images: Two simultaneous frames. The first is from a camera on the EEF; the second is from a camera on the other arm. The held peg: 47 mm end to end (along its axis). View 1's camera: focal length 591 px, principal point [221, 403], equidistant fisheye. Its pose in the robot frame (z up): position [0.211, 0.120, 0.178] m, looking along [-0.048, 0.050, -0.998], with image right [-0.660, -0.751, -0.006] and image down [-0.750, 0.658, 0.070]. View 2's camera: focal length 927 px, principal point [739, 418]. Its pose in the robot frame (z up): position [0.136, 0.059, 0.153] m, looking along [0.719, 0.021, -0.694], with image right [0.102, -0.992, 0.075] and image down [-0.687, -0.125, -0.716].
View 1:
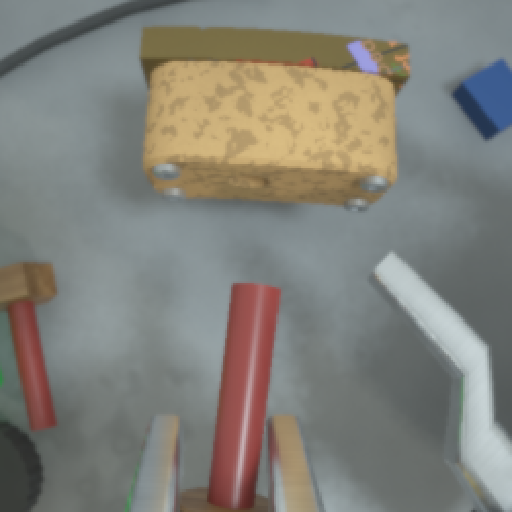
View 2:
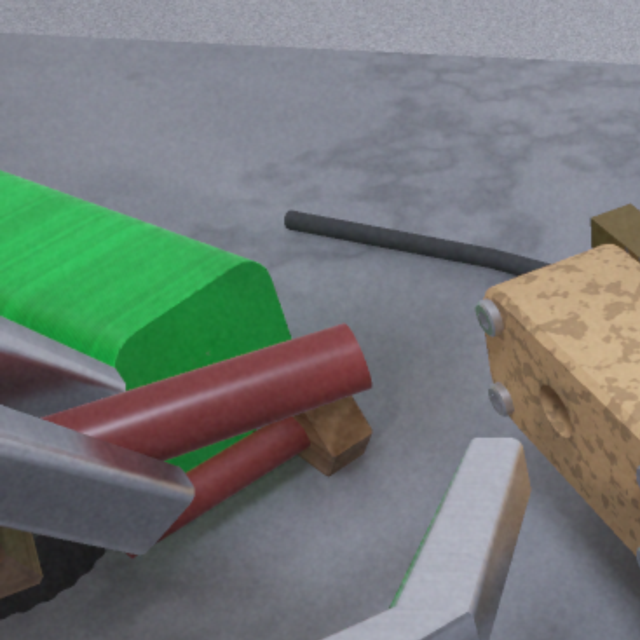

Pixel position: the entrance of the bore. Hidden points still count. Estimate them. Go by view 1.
[248, 181]

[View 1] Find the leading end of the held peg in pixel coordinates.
[256, 286]

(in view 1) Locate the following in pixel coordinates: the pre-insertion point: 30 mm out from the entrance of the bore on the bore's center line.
[243, 316]

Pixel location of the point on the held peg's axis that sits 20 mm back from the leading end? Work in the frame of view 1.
[242, 403]

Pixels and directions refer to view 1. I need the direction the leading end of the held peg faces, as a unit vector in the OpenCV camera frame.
[0.12, -0.99, -0.06]

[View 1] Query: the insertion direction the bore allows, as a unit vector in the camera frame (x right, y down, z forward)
[0.04, -1.00, -0.07]

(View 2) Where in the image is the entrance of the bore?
[555, 411]

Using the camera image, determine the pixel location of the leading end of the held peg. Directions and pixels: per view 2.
[357, 356]

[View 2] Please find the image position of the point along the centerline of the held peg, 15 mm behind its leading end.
[224, 400]

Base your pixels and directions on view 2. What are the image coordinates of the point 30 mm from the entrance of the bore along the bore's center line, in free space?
[369, 499]

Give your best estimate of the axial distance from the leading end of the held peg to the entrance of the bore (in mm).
26.7

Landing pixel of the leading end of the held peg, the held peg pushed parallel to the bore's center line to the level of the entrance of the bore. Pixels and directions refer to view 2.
[549, 281]

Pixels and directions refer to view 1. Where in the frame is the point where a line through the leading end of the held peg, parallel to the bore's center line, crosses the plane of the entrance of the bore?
[261, 140]

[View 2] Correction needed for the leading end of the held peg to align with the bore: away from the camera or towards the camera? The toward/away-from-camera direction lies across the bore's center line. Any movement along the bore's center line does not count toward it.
away

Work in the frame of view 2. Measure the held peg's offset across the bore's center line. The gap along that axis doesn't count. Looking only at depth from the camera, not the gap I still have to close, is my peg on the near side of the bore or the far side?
It's on the near side.

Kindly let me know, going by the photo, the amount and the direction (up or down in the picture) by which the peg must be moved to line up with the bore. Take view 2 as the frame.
Down, 17.3 mm

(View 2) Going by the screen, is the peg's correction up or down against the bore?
The correction is down on the screen.

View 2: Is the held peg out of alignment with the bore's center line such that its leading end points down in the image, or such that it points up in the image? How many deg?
3 degrees down

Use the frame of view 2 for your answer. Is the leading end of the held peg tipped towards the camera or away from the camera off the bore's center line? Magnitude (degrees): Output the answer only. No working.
3 degrees towards
